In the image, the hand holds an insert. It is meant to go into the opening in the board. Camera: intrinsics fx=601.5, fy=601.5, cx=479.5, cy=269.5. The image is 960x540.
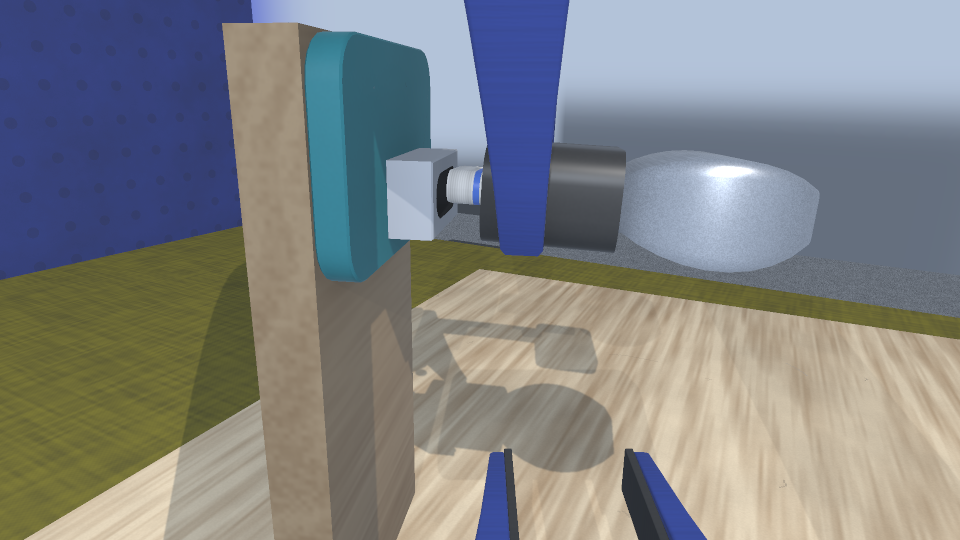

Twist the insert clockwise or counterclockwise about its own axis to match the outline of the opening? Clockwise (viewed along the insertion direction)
Counterclockwise
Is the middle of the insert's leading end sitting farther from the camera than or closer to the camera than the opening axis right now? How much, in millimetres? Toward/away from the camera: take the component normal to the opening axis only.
Closer, 0.5 mm
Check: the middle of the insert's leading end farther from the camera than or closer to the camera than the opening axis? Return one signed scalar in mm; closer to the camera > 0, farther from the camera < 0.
0.5
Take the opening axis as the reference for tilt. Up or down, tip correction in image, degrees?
Down 2°
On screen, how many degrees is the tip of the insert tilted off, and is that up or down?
2°, up
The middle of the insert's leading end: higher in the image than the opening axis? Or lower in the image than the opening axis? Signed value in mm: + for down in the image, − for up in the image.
-2.2
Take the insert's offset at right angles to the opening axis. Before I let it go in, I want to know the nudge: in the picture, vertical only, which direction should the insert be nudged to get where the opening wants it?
Down
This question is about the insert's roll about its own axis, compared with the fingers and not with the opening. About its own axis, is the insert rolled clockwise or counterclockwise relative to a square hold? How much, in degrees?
Clockwise, 22°
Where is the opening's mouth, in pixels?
(446, 191)
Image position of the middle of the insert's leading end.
(454, 183)
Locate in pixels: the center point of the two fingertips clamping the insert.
(529, 201)
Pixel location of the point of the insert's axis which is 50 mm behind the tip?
(643, 198)
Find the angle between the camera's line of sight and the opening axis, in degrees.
79°
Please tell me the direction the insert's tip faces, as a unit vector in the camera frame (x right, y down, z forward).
[-0.99, -0.10, 0.14]
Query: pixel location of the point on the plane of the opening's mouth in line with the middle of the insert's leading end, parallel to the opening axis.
(446, 182)
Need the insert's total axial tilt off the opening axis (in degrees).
2°
